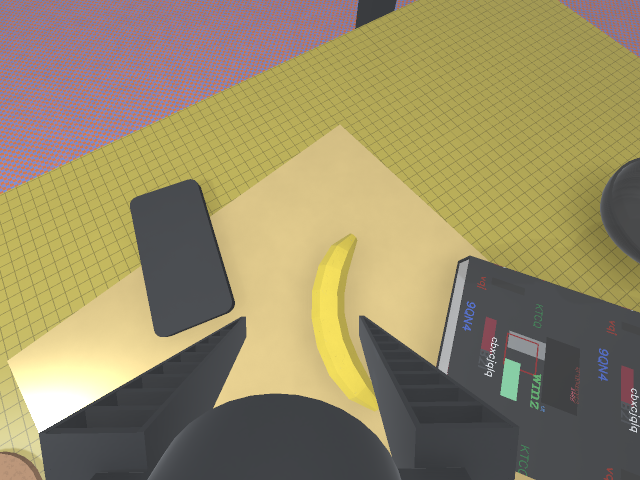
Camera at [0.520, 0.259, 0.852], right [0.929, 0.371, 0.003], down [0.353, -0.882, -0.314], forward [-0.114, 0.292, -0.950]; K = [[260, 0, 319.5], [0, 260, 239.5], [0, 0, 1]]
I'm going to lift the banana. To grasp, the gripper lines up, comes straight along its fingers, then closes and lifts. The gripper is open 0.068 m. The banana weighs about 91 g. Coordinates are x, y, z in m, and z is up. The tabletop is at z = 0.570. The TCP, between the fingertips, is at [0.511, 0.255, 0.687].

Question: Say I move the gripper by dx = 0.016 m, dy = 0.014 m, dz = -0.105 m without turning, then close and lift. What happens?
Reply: It's held firmly, and lifts cleanly.

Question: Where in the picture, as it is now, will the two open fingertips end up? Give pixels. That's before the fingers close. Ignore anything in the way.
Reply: [295, 318] and [364, 318]
